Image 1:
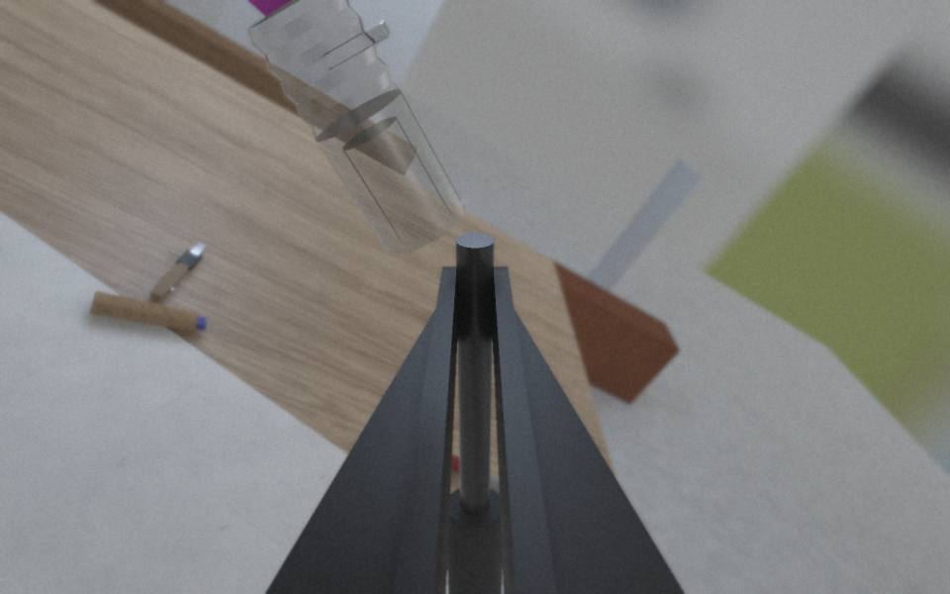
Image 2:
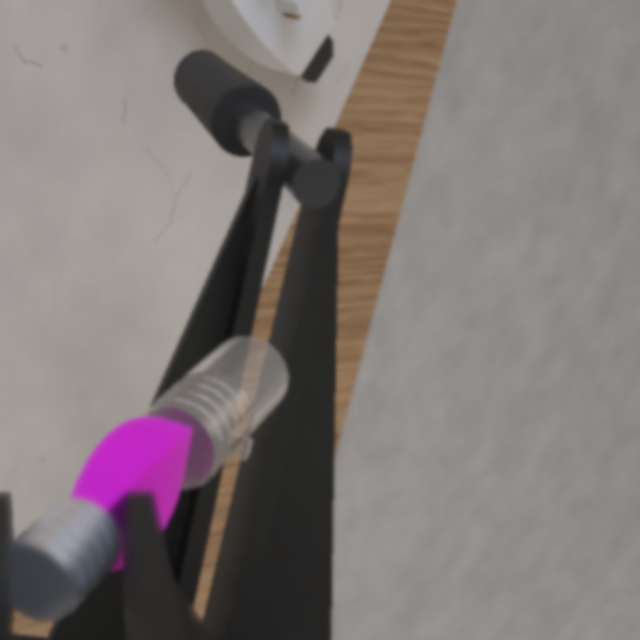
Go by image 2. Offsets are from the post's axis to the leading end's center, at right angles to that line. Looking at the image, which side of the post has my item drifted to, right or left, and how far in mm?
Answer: Left, 9.0 mm

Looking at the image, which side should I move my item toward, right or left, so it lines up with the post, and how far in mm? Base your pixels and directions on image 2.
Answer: Right, 9.0 mm

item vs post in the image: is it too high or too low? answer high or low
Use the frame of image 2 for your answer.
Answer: low

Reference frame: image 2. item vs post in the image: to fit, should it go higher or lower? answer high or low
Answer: high

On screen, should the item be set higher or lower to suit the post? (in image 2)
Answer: higher

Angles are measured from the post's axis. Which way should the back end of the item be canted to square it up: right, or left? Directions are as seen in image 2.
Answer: It should be canted right.

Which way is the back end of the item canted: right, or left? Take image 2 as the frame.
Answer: It's canted left.

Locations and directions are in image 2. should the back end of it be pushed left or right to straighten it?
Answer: right
